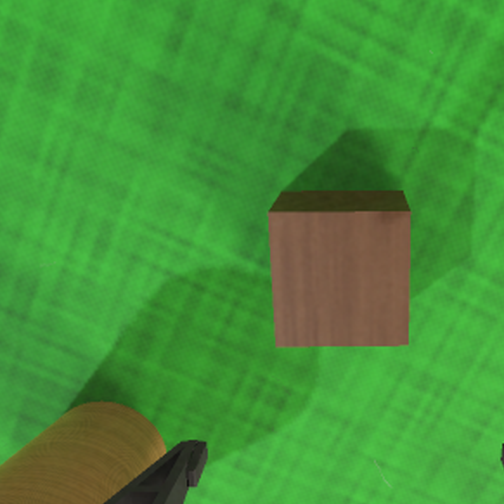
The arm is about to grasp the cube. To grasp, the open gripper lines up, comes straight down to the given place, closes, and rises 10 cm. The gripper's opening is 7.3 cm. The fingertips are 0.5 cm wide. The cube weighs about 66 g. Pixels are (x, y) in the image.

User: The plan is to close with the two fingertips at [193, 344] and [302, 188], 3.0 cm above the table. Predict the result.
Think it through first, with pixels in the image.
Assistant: Way in: clear.
The fingers overlap it by 1.8 cm from their tips.
They meet a corner or a slope.
That's too steep for friction to hold.
Answer: It slips out as the fingers close.
